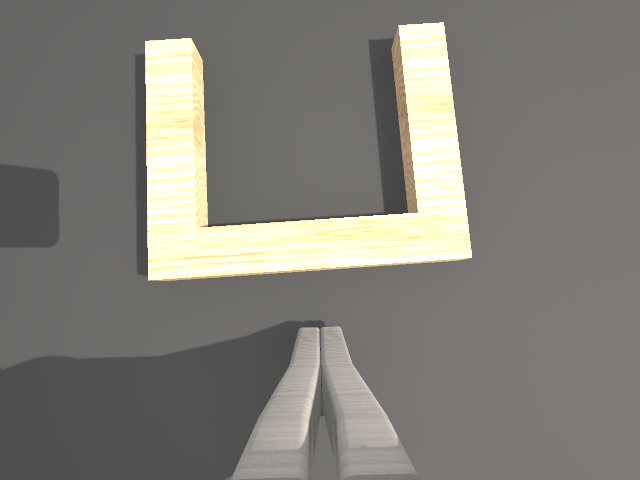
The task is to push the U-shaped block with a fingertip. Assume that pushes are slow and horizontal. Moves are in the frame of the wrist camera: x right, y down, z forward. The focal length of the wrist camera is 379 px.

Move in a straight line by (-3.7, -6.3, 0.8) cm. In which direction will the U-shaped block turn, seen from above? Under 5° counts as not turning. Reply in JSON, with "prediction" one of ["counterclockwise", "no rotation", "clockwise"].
{"prediction": "clockwise"}

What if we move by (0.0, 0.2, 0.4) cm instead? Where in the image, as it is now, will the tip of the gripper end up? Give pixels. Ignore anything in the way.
(320, 351)

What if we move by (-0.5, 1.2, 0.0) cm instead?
(304, 383)

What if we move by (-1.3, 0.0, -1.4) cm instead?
(278, 362)
